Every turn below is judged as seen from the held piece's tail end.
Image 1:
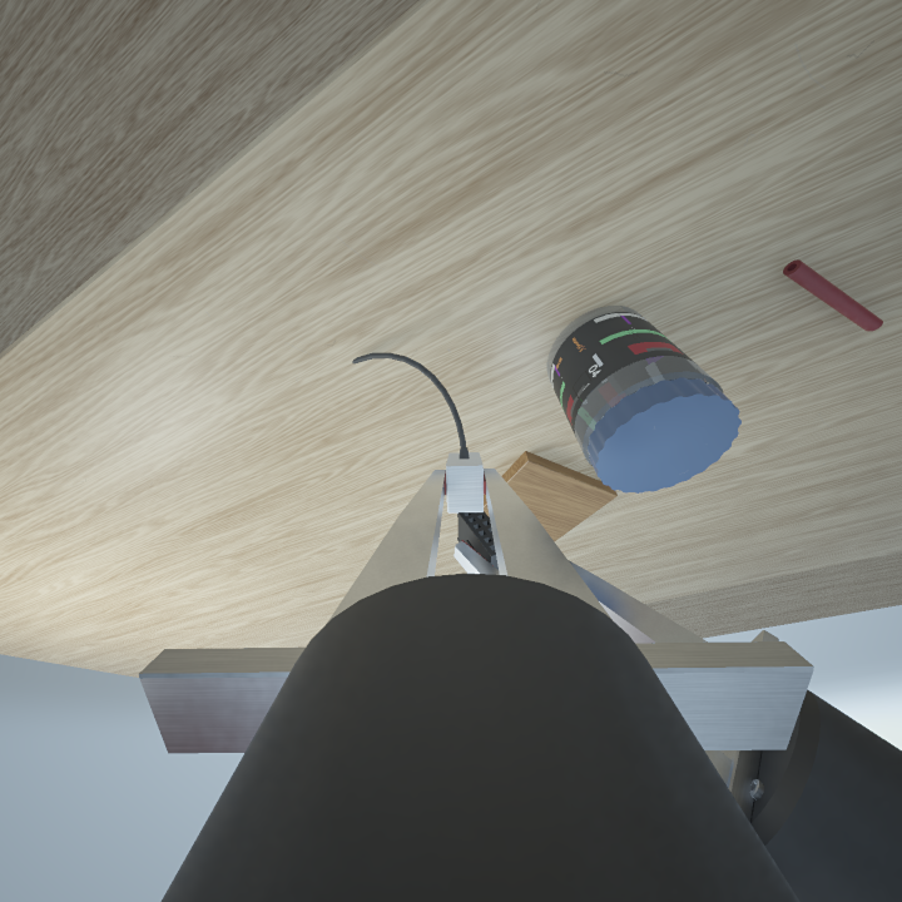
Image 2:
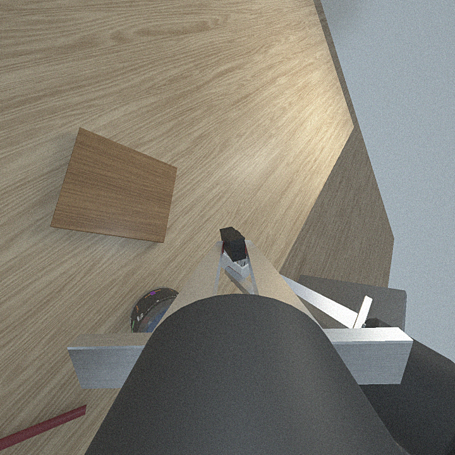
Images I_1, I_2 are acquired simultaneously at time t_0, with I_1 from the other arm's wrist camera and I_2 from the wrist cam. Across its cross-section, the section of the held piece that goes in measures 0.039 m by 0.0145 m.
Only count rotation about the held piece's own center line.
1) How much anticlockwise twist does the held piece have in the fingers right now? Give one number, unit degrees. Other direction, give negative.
+18
